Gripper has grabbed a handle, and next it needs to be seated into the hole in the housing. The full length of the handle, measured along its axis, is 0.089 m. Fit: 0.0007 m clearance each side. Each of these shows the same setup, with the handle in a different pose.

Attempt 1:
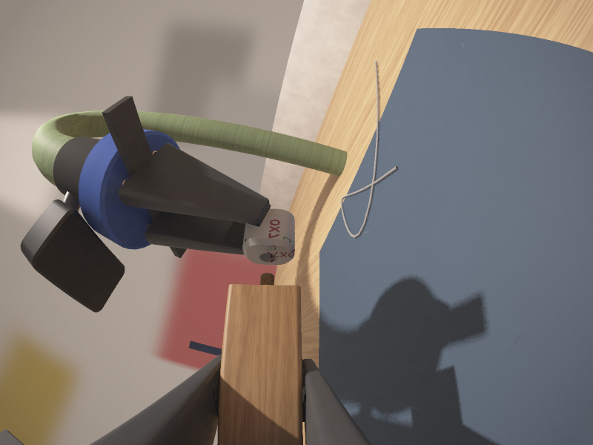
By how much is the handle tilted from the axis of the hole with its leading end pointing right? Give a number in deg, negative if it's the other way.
0
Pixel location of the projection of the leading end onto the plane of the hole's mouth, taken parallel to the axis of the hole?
[268, 264]

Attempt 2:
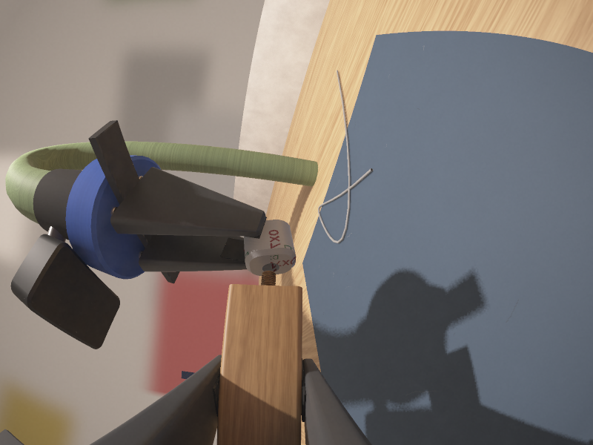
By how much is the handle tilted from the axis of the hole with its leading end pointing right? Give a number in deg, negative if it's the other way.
9
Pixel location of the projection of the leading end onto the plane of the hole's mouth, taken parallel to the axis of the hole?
[268, 267]

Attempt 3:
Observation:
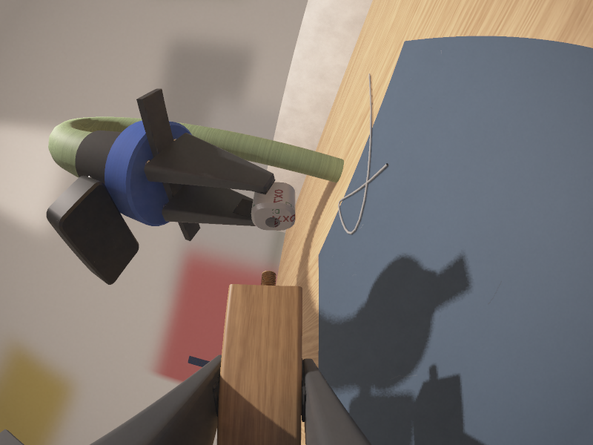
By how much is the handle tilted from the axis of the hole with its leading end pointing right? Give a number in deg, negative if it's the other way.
0
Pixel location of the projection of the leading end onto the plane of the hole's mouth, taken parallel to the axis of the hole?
[272, 222]

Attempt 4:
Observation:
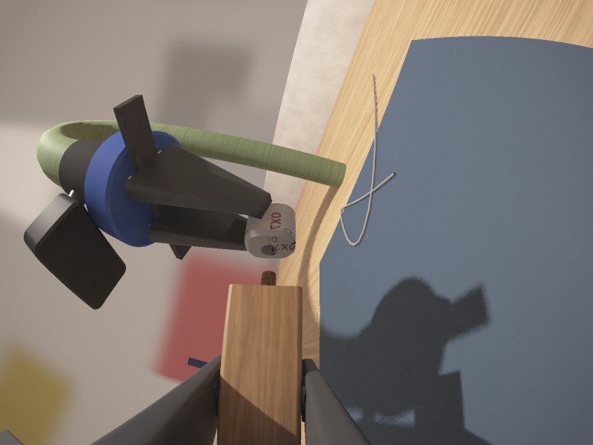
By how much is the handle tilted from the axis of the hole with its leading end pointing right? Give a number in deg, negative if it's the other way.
0
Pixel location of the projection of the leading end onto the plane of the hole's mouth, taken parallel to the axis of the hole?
[270, 256]

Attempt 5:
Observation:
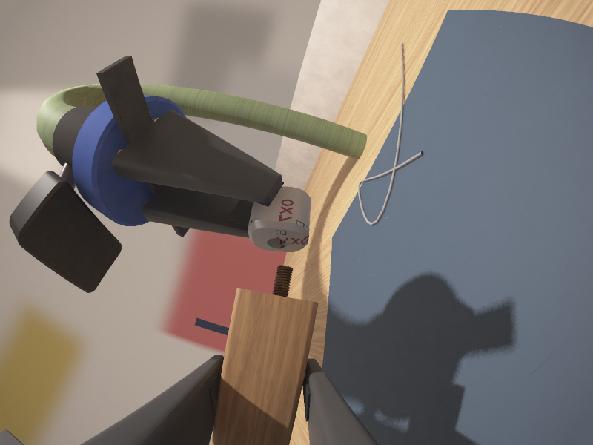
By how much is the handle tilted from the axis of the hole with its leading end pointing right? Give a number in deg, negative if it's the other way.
4
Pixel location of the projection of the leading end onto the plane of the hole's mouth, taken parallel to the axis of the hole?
[286, 253]

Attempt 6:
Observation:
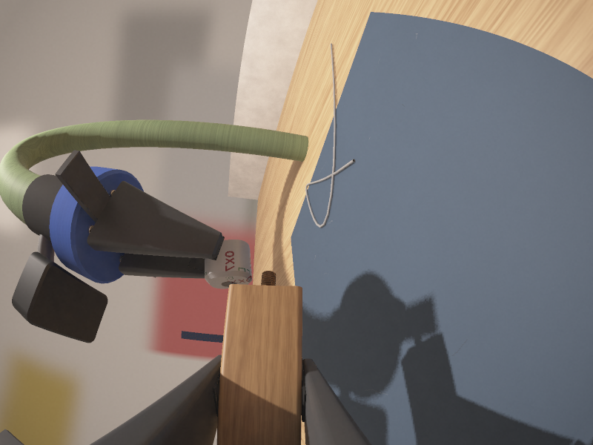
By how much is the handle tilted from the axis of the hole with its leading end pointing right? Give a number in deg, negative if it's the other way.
9
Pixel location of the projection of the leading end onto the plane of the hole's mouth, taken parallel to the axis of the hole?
[268, 270]
